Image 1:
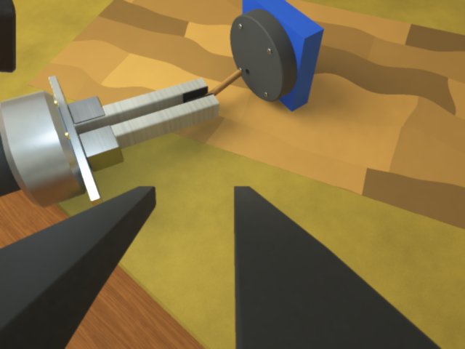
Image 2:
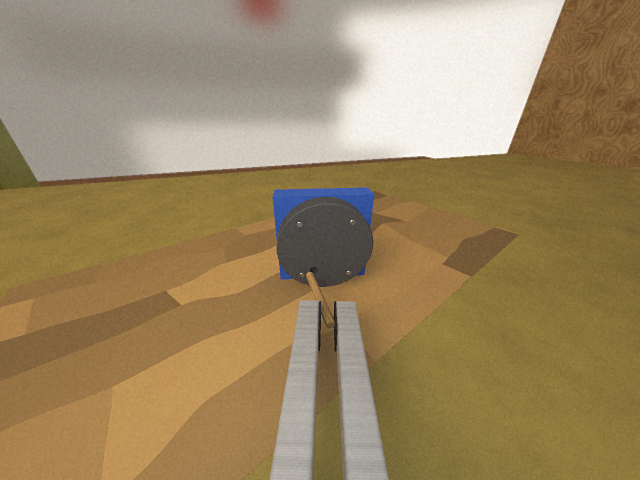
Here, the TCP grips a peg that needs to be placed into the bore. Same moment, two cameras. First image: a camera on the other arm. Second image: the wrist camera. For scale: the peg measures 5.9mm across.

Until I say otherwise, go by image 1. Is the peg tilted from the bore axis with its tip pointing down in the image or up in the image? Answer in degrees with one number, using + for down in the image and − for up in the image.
-9

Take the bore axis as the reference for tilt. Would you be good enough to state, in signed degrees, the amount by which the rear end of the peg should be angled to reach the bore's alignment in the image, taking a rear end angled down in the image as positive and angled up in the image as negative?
-9°

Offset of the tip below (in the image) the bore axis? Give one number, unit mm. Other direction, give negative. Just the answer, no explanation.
-2.9

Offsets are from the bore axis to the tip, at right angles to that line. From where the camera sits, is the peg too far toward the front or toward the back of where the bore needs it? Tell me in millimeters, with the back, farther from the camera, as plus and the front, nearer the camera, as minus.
+2.6 mm

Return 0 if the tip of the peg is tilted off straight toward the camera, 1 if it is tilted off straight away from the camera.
1

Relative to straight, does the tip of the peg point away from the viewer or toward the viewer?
away
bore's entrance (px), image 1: [247, 72]
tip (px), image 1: [239, 72]
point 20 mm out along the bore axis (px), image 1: [229, 81]
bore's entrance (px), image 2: [314, 270]
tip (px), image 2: [309, 274]
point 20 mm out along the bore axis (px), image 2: [316, 286]
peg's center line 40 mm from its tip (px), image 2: [326, 313]
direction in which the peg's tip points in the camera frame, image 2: [-0.30, -0.47, 0.83]
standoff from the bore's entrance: 6.0 mm
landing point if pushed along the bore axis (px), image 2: [309, 270]
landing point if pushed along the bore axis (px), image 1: [245, 69]
